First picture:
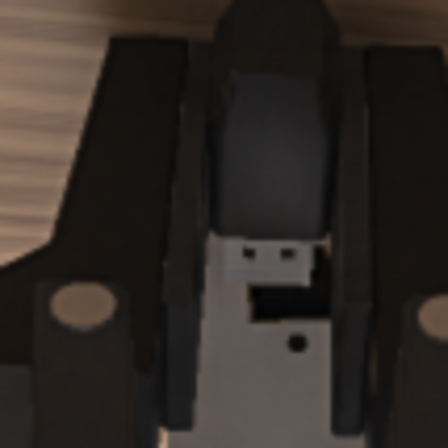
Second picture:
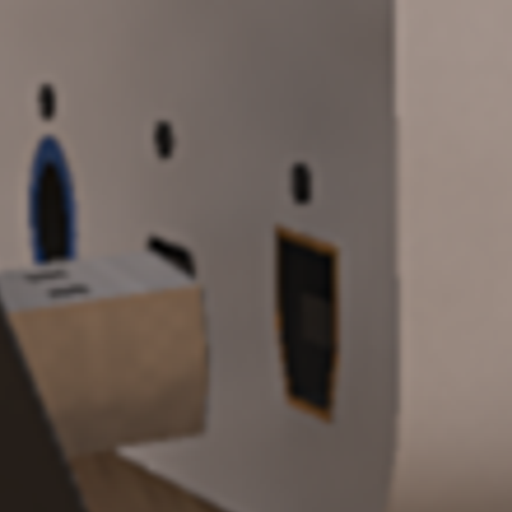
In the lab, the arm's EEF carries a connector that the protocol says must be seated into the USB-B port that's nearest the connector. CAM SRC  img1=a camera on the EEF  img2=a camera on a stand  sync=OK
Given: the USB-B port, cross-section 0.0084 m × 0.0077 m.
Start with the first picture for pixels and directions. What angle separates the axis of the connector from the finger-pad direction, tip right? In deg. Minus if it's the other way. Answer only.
-0.3
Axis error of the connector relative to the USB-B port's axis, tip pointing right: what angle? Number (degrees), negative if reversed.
-0.2
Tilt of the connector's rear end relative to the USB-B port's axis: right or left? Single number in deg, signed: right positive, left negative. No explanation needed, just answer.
0.2
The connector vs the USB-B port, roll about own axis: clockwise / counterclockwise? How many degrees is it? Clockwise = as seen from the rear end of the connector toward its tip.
4.2° clockwise
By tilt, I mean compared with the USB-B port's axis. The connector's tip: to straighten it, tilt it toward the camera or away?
Away, by 4.6°.
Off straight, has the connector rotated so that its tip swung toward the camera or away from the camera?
Toward the camera
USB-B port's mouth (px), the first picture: [294, 283]
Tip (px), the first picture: [268, 252]
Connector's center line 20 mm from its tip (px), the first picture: [273, 132]
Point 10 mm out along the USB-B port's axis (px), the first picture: [297, 237]
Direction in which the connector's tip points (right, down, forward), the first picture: [-0.03, 0.67, 0.74]
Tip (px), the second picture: [184, 343]
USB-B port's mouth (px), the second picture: [307, 324]
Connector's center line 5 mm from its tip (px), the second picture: [78, 359]
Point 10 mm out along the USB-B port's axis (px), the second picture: [100, 339]
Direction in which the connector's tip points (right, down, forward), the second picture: [0.90, -0.13, 0.41]
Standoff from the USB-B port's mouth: 7 mm
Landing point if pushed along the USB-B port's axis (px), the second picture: [326, 333]
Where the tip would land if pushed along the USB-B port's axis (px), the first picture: [266, 283]
